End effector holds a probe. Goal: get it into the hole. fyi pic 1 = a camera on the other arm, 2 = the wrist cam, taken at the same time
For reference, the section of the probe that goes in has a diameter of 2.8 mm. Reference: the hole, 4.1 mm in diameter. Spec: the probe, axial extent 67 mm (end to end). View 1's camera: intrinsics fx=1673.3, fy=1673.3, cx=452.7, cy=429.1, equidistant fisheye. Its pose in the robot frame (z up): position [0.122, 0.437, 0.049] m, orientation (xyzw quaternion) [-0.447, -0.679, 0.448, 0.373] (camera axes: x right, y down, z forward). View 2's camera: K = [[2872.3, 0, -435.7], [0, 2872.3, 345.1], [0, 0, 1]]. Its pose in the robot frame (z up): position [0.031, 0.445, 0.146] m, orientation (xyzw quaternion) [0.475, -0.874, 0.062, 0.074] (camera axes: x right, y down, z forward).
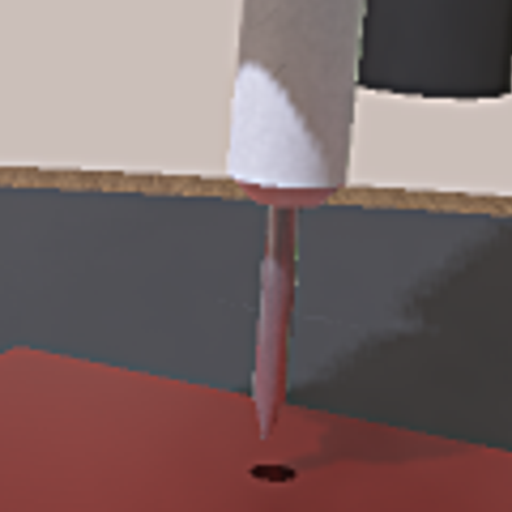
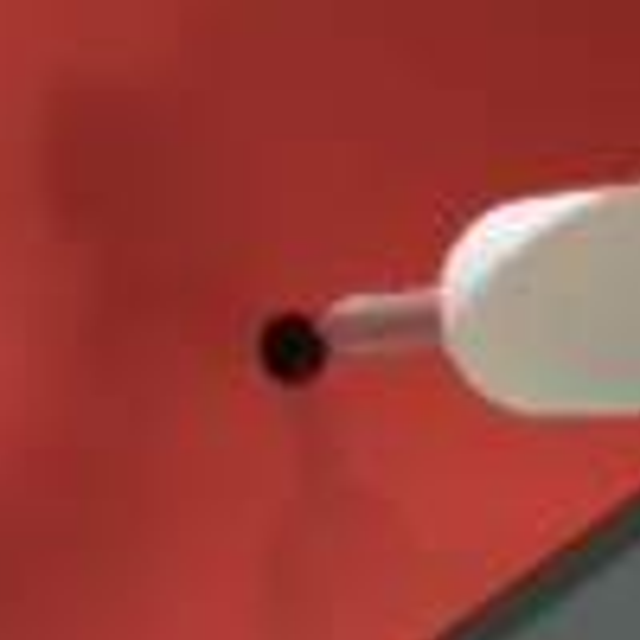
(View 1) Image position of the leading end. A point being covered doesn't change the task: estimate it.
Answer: (266, 441)

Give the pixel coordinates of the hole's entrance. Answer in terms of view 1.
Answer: (273, 472)

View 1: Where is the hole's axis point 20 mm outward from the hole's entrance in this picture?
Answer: (291, 245)

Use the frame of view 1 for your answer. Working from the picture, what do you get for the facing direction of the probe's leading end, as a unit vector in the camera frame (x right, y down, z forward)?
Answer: [-0.11, 0.94, 0.32]

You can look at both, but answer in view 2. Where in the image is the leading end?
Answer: (317, 329)

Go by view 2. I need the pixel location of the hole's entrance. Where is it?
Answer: (293, 349)

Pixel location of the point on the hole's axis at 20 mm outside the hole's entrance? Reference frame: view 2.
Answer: (475, 334)

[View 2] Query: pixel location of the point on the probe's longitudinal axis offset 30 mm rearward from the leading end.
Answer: (624, 299)

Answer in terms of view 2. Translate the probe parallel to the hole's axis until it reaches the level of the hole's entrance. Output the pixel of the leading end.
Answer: (292, 331)

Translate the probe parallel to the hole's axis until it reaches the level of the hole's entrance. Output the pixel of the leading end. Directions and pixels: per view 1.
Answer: (263, 474)

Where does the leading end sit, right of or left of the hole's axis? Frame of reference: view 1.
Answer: Left

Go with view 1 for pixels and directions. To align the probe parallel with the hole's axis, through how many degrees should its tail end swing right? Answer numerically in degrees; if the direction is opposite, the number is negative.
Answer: 0
